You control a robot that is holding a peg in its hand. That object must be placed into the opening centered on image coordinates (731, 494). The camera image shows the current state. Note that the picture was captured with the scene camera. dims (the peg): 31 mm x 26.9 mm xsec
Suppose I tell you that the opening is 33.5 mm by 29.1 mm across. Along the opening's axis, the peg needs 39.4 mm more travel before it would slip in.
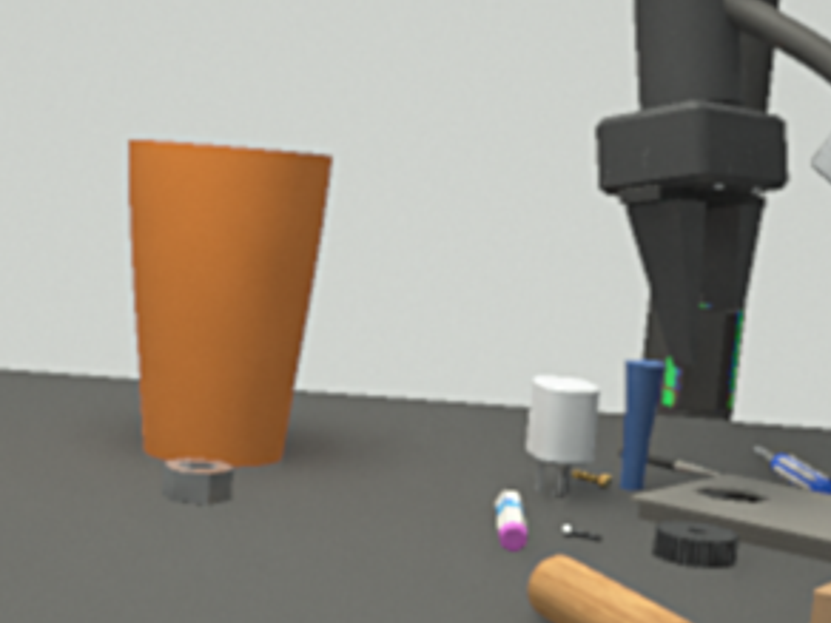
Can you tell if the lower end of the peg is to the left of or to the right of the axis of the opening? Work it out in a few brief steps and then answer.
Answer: Lower end at (696, 407), opening at (731, 494)
Gap along the axis ≈ 39.4 mm
Pushed straight in, it lands at (685, 494)
Its miss has a component of 45.0 px left
Scale that way ≈ 2.3 px/mm
Offset = 45.0 / 2.3 = 19.6 mm
Answer: Left
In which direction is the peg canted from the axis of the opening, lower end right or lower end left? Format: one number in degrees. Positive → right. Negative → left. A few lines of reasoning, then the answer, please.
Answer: Lower end at (696, 407)
30 mm back along its center line: (703, 339)
If it were straight, that would be at (704, 339)
The difference has a component of 1.0 px left
At about 2.35 px/mm, that's 1.0 / 2.35 = 0.4 mm
Its back end leans asin(0.4 / 30) = 1° that way, so its lower end points right
Answer: 1
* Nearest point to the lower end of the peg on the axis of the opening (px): (742, 408)
